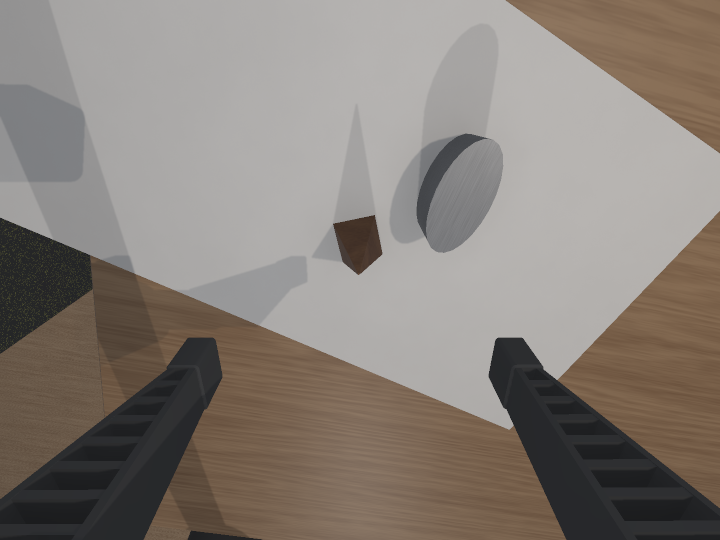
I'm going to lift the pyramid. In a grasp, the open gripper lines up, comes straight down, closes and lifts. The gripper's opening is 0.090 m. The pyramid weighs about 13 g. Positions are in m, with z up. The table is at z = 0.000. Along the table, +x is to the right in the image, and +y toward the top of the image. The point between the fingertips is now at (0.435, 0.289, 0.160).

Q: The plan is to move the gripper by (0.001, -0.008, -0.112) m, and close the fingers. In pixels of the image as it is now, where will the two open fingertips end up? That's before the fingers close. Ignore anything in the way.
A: (286, 252) and (430, 252)

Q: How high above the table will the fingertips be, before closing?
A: 0.047 m

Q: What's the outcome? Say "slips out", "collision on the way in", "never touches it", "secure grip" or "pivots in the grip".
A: secure grip

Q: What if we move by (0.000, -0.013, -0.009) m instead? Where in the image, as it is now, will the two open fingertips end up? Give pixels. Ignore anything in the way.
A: (233, 371) and (477, 371)

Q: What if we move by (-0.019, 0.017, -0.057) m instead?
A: (214, 247) and (412, 247)
